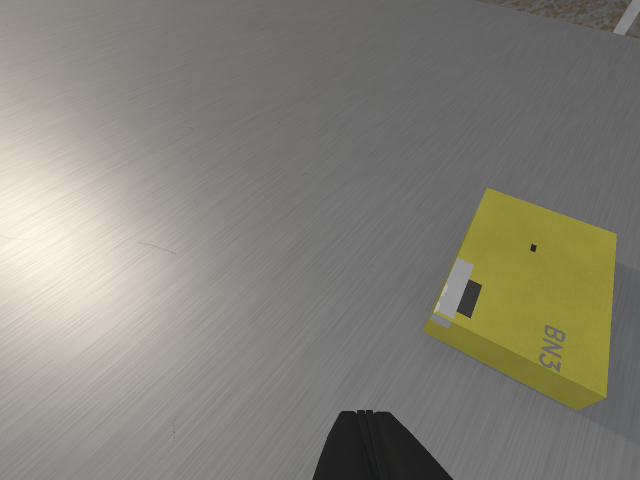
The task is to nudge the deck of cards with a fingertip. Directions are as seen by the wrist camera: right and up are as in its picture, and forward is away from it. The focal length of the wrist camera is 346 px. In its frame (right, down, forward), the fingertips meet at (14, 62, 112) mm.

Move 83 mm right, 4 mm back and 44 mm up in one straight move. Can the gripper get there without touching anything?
Yes

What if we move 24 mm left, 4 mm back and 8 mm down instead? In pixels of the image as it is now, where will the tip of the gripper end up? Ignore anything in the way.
(289, 463)
